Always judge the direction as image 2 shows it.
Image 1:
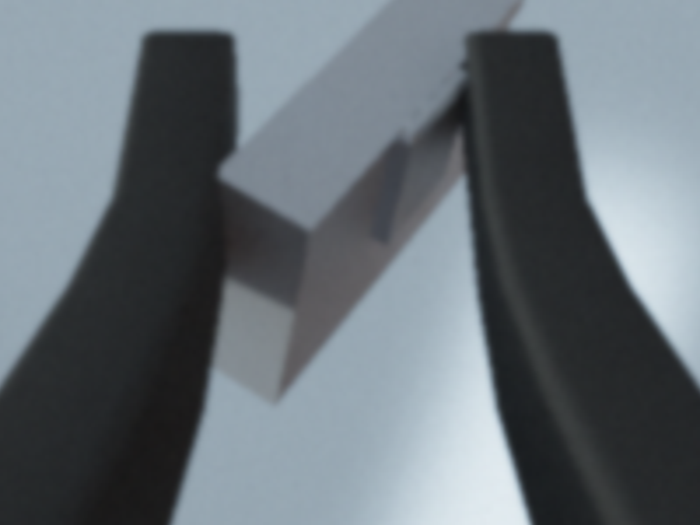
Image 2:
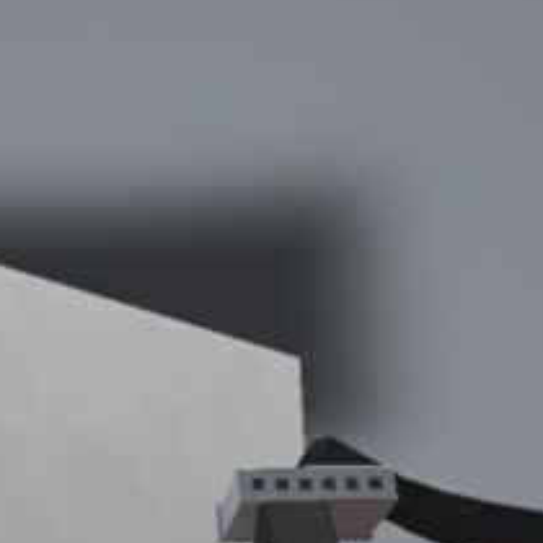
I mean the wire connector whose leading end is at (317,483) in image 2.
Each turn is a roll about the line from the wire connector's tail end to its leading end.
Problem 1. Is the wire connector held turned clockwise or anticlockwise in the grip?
Anticlockwise
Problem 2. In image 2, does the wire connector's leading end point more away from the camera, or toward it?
Toward
